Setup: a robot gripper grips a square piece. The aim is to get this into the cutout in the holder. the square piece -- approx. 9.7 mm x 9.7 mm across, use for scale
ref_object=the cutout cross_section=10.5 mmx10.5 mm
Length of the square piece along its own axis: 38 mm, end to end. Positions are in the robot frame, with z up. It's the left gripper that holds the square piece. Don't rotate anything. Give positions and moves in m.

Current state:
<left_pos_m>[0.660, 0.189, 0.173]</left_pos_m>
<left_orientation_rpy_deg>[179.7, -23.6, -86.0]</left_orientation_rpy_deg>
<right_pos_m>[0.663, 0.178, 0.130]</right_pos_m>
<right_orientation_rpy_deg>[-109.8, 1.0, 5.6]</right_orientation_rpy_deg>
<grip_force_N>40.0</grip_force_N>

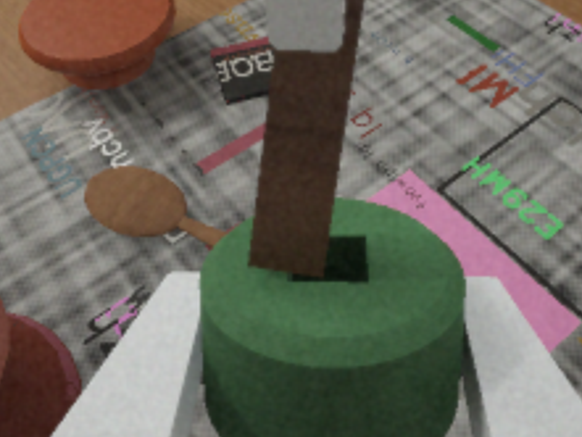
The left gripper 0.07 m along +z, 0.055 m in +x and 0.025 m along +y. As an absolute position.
[0.715, 0.214, 0.243]
